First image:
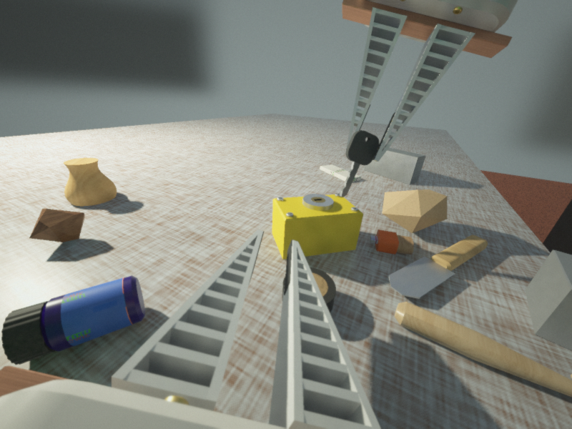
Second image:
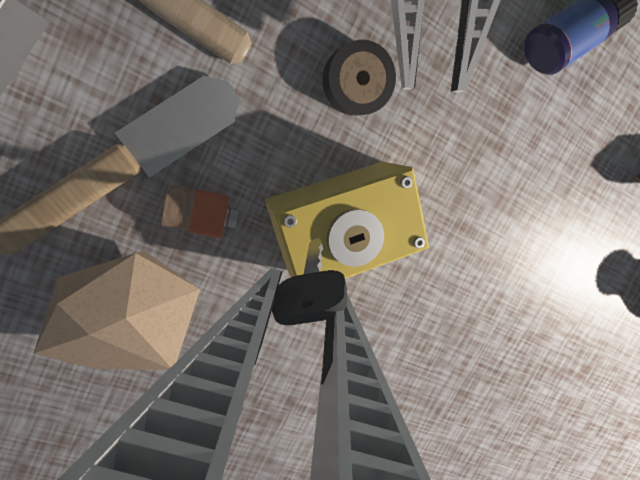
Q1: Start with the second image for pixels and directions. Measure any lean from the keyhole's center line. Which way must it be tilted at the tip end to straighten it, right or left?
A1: left
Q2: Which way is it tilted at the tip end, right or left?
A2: right
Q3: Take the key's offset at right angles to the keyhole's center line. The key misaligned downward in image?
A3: No
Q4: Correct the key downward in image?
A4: Yes
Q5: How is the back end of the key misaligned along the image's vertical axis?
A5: Tilted down
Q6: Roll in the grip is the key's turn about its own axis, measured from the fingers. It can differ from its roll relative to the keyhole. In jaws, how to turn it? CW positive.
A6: +30.6°
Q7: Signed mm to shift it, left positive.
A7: -19.3 mm
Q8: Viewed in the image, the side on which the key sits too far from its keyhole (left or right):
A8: Left
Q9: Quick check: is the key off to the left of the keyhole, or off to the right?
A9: It's off to the left.
